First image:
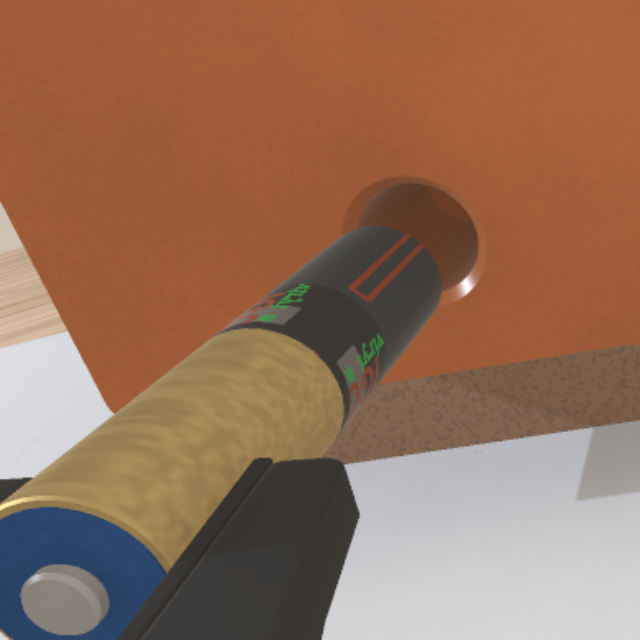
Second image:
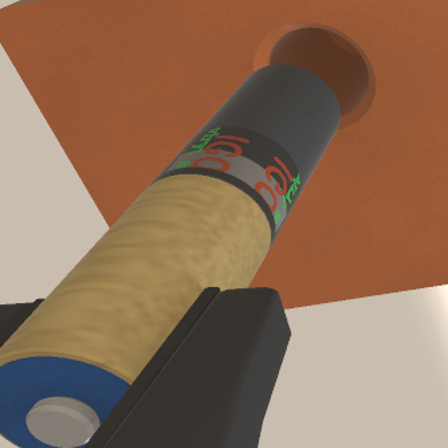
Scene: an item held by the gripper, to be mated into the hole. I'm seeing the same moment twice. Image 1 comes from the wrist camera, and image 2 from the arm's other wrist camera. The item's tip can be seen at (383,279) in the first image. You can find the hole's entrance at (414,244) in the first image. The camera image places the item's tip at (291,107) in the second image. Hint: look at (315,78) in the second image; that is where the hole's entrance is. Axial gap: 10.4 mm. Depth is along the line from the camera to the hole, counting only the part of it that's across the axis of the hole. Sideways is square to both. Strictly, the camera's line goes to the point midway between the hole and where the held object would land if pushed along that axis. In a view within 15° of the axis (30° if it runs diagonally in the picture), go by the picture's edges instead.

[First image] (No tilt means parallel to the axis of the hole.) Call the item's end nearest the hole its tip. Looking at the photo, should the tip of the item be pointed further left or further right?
It should be pointed further left.
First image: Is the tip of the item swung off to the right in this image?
Yes.
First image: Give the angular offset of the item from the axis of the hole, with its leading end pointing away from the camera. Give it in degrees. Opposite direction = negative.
1
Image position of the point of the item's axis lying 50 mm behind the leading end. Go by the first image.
(73,592)
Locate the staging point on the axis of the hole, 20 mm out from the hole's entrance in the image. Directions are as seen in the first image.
(351,316)
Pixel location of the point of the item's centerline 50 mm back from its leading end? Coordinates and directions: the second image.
(68,414)
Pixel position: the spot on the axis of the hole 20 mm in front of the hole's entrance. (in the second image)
(263,141)
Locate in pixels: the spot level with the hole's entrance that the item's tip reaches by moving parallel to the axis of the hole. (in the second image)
(315,77)
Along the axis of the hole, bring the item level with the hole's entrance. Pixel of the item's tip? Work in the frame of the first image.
(413,245)
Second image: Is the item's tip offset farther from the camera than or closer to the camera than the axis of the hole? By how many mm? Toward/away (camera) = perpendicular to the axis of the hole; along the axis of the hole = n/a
closer, 0.2 mm
